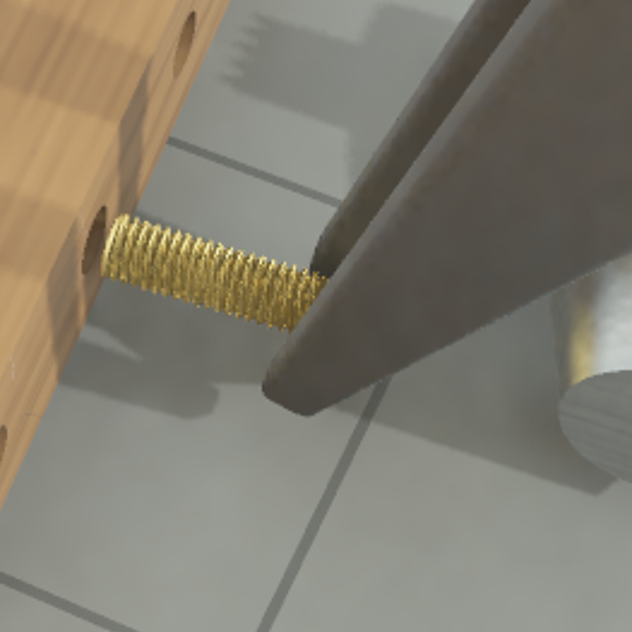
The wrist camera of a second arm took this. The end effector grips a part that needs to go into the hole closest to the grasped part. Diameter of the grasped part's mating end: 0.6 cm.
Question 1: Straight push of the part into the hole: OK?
Yes. It's lined up and straight, so slide it straight in.
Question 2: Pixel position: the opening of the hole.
[94, 240]
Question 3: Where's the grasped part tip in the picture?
[111, 245]
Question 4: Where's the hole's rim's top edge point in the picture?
[105, 205]
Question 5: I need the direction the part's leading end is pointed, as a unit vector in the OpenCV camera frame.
[-0.94, -0.30, 0.19]
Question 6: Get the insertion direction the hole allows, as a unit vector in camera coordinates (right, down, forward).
[-0.93, -0.30, 0.19]
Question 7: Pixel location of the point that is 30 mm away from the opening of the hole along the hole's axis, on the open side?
[424, 340]
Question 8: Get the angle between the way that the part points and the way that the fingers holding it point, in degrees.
68
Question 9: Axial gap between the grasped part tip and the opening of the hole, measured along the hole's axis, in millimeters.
2 mm
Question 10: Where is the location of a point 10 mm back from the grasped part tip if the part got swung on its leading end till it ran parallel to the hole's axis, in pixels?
[219, 278]
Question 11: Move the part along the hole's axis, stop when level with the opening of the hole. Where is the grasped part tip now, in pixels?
[94, 240]
